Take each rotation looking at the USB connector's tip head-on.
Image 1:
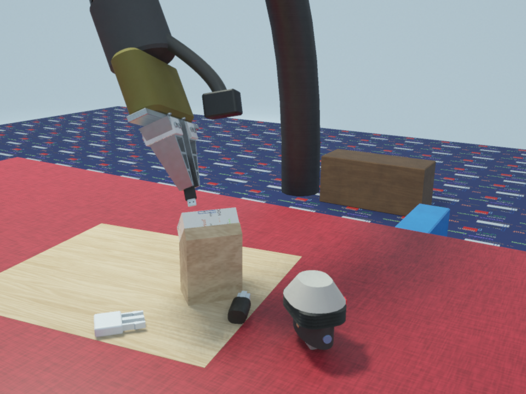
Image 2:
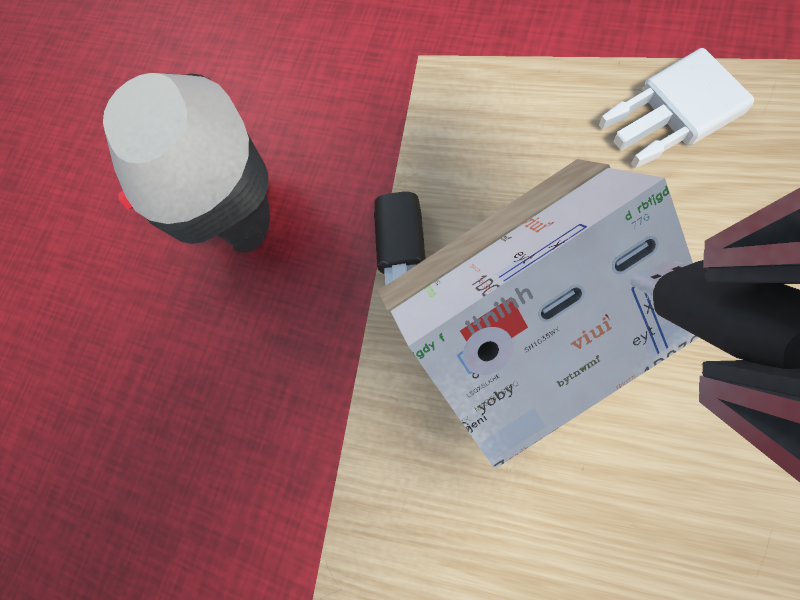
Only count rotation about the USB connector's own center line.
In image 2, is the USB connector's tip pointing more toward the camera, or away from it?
Away
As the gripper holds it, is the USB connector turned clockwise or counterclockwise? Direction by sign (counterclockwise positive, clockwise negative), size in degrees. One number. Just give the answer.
-22
